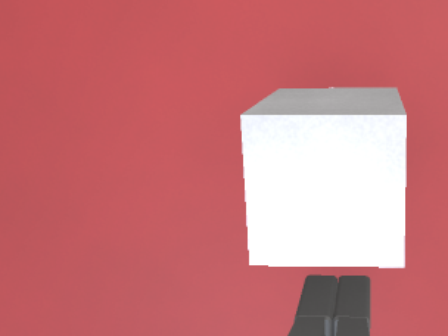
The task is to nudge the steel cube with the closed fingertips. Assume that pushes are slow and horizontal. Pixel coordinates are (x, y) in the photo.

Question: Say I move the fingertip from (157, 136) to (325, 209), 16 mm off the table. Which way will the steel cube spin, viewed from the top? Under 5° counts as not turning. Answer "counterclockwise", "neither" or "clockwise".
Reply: counterclockwise
